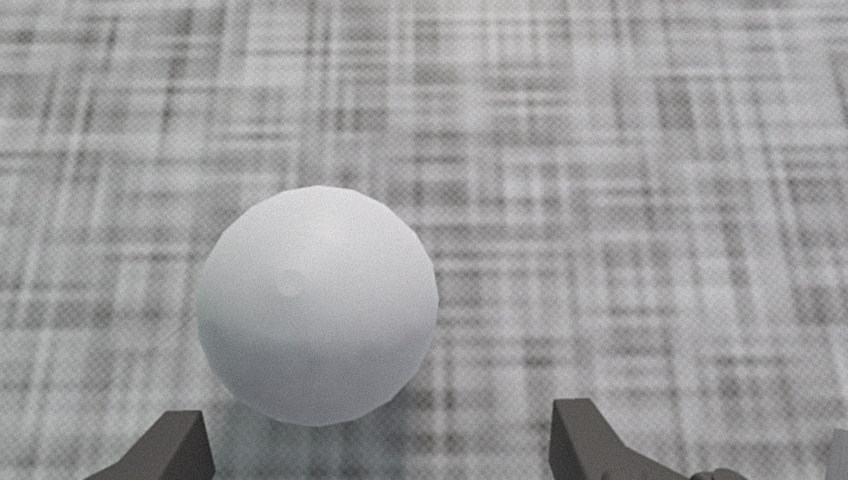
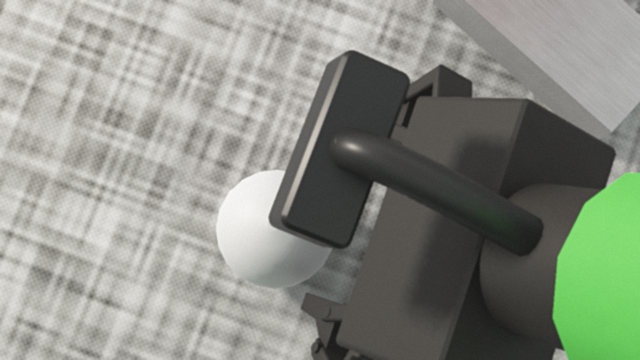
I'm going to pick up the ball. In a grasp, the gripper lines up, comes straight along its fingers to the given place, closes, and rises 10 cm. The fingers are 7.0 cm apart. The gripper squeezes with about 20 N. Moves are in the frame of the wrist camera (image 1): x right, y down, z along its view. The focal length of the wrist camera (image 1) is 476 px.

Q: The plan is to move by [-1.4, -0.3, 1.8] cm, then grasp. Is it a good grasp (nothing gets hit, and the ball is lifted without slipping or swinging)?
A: No

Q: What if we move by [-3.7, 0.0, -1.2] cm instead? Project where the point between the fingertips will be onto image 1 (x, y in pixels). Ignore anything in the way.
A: [168, 465]

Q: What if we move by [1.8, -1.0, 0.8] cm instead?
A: [463, 375]
